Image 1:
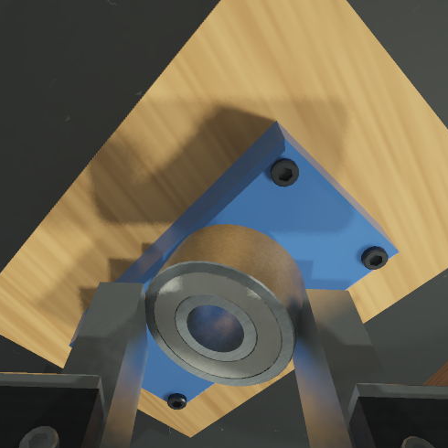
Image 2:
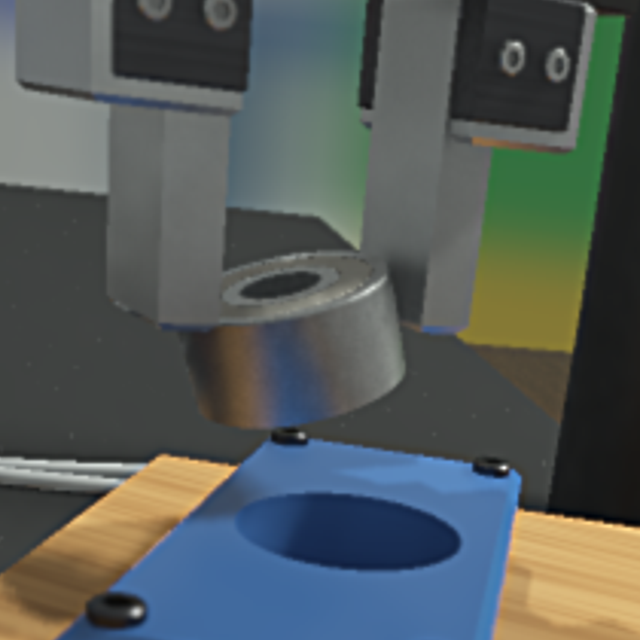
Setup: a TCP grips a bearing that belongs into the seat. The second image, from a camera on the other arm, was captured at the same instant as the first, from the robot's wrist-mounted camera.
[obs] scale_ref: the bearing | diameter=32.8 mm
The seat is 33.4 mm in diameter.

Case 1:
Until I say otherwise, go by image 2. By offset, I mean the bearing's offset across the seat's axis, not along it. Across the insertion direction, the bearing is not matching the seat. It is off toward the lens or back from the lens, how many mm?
Back from the lens, 19.1 mm.
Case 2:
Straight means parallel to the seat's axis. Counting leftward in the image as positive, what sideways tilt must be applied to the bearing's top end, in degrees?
-16°
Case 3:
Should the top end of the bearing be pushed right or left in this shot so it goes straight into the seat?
Right.
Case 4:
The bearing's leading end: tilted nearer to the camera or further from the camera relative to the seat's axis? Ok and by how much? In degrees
Further, 9°
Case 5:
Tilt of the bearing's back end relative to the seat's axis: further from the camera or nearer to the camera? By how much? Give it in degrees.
Nearer, 9°
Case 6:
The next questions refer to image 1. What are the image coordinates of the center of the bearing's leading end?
[235, 285]
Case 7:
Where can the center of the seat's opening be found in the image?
[223, 306]
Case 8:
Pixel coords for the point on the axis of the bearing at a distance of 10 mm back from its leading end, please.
[222, 312]
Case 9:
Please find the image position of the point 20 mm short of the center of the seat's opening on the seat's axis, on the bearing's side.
[224, 358]
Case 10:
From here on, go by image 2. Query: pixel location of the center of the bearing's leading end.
[301, 383]
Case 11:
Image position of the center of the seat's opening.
[349, 528]
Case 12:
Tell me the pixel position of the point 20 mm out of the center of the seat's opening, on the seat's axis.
[362, 394]
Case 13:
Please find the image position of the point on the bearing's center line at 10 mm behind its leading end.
[288, 321]
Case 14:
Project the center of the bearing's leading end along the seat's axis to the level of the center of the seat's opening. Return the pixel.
[293, 484]
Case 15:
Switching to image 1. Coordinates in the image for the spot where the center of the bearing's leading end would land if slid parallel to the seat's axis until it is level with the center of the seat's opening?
[233, 248]
